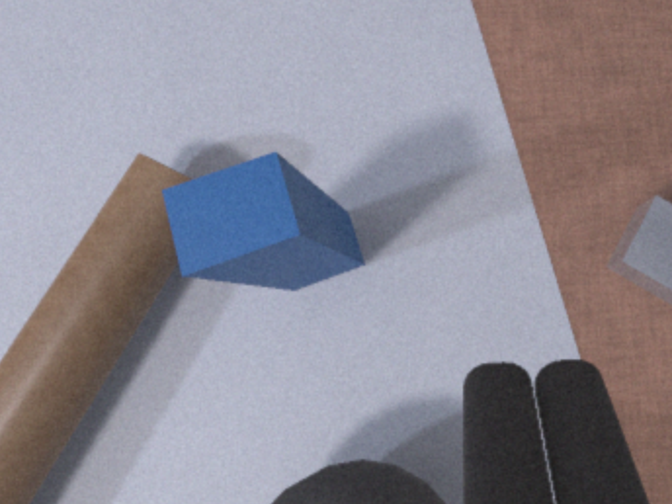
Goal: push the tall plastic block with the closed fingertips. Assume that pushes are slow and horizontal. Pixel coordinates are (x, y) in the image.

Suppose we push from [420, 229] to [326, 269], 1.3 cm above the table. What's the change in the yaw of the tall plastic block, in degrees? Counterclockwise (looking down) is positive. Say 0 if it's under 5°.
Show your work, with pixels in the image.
In the image, it goes mostly left.
The center of mass is at [287, 236]. Projected to the push's height, it's at [313, 247].
The push's line passes below the center of mass.
Pushing left, below the center of mass, turns it clockwise.
Answer: -58
